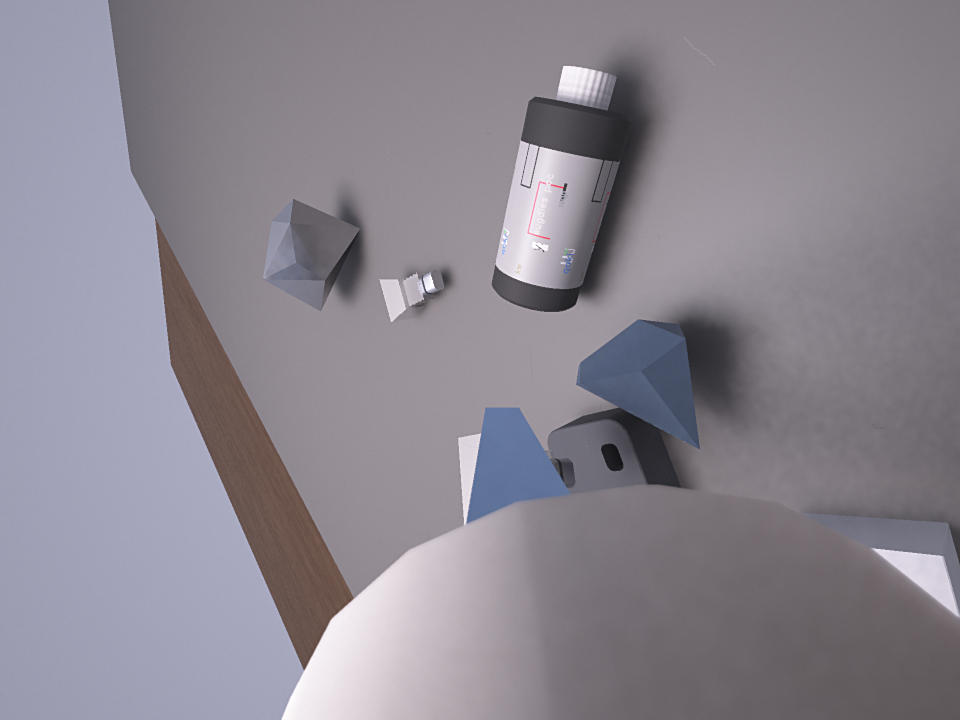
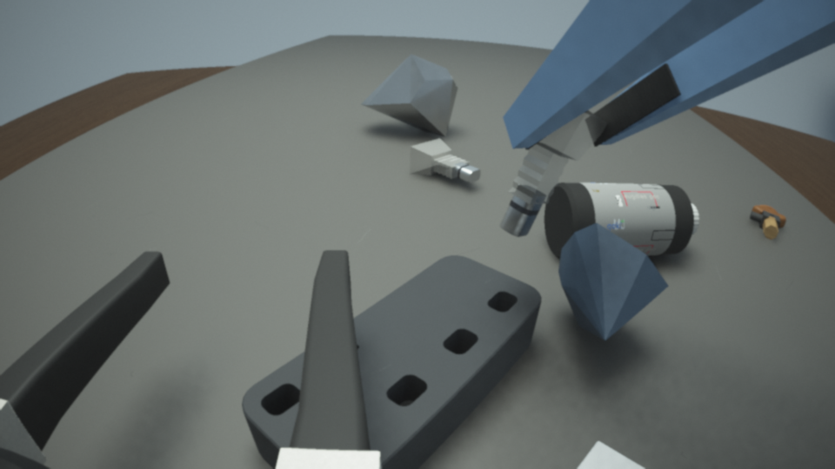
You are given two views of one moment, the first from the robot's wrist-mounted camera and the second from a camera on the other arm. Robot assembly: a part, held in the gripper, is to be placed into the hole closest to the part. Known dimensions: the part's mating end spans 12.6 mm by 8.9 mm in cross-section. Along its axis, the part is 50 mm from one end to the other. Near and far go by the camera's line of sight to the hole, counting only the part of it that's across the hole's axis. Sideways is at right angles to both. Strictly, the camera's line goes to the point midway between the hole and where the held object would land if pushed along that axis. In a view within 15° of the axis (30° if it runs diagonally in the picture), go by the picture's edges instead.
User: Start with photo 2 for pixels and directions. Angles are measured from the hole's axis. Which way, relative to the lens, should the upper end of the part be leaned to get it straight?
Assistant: Toward the lens

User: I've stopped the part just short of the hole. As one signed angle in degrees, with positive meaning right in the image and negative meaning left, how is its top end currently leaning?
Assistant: 16°

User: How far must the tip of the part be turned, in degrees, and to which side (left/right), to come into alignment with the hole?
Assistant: 16 degrees, right

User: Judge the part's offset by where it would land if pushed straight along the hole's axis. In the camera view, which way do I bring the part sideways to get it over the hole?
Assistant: To the right

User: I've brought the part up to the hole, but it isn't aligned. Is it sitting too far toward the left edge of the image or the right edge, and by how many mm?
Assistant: The left edge, 1 mm

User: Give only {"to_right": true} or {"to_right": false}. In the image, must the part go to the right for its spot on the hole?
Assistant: {"to_right": true}

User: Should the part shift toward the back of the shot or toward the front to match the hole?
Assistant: Toward the front
